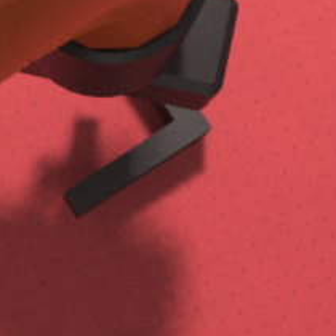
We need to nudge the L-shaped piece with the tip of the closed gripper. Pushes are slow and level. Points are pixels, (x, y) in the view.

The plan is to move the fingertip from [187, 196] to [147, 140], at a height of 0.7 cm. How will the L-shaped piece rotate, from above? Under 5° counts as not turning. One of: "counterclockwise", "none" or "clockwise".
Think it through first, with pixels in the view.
In the view, it goes mostly up.
The center of mass is at [144, 134].
The push's line passes through the center of mass.
Pushing up, through the center of mass, slides it with almost no turn.
Answer: none
